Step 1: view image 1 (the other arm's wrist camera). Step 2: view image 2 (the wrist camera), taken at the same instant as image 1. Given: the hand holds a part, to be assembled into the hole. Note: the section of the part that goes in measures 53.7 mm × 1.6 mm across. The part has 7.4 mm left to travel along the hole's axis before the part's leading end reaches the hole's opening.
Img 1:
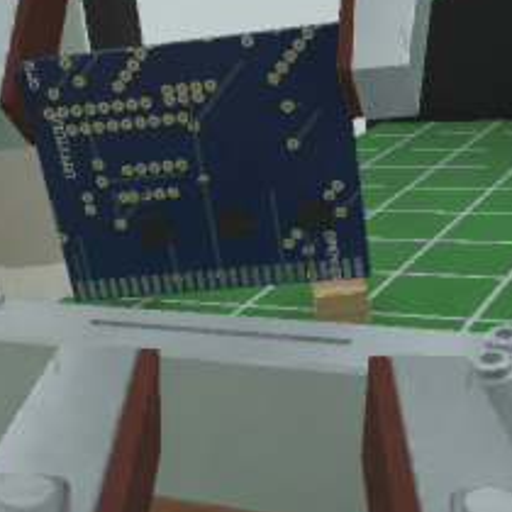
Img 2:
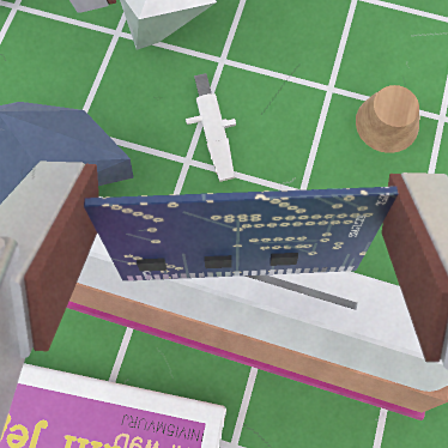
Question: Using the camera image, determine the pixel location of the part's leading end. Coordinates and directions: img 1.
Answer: (220, 288)

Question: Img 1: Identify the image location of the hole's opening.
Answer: (213, 331)

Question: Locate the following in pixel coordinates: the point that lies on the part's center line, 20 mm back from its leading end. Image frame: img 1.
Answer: (200, 182)

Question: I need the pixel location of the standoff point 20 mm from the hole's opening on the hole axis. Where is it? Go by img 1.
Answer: (190, 229)

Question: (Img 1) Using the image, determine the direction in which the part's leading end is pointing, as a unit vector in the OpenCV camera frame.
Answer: [0.15, 0.88, 0.45]

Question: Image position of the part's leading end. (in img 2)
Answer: (240, 272)

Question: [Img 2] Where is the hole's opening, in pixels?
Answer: (249, 273)

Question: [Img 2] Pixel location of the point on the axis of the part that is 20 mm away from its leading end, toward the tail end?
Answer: (241, 243)

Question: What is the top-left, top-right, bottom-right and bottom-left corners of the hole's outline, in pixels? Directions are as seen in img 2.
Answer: (147, 238), (356, 302), (354, 309), (144, 245)

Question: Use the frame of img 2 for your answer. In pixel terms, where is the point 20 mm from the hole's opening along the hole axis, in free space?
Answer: (253, 245)

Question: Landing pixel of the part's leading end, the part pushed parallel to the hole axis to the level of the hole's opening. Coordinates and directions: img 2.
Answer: (239, 282)

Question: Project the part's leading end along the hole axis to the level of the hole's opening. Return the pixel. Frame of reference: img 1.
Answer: (228, 324)

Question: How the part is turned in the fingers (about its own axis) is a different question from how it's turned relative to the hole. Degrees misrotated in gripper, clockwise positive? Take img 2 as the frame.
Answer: -4°

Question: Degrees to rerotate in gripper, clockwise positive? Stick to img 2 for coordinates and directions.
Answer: +4°

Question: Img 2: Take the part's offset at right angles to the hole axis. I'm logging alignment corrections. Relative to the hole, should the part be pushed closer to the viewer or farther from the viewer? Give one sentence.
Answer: It should be pushed farther from the viewer.

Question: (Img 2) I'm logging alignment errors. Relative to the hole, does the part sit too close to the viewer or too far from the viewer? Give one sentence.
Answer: It sits too close to the viewer.

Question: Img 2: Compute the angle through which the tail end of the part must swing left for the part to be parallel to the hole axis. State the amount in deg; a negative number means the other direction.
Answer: -1

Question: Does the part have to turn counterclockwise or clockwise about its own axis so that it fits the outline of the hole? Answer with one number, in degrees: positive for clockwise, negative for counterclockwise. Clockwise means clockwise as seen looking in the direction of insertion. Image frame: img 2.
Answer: 20

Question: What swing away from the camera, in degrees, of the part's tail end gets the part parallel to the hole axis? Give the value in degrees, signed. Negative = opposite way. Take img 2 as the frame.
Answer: 1

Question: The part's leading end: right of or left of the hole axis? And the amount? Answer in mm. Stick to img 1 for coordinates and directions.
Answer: right, 3.0 mm

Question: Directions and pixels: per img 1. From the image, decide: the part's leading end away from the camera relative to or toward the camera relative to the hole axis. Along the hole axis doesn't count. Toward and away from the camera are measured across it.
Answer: away

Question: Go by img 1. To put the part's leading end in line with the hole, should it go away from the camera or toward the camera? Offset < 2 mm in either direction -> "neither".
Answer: neither
